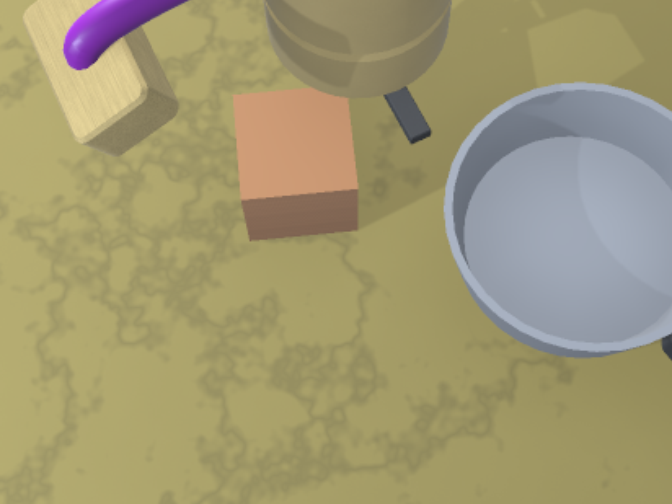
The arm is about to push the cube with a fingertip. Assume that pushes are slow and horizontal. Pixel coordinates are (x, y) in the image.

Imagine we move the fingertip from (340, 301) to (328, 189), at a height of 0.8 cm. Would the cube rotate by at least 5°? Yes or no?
Yes

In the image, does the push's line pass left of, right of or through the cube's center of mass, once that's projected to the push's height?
Right of it

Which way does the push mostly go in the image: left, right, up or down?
up
